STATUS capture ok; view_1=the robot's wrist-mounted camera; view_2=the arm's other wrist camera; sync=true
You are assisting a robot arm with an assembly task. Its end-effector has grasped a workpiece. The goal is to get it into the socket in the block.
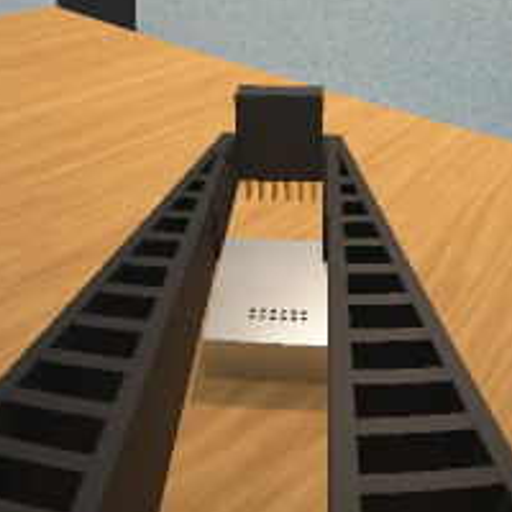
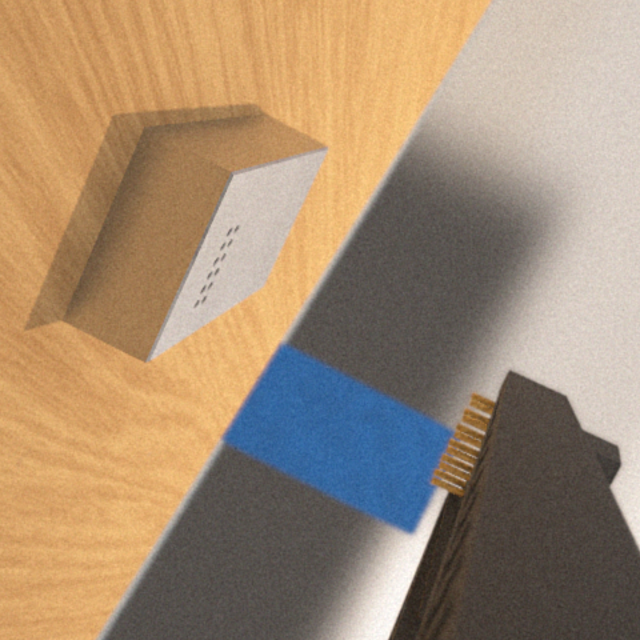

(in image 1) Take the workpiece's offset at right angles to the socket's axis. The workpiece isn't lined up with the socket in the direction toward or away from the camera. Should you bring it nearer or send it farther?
Farther

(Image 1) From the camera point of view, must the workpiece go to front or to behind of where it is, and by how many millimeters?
To behind, 20 mm

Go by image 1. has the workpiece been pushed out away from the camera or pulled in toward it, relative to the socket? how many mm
pulled in toward the camera, 20 mm

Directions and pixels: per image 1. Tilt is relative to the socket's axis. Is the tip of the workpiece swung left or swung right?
It's swung right.

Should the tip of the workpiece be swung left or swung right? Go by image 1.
It should be swung left.

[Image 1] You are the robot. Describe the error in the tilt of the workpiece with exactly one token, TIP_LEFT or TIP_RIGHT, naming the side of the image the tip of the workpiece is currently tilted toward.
TIP_RIGHT

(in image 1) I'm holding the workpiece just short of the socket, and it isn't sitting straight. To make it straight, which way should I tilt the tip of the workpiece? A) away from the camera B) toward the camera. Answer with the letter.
A
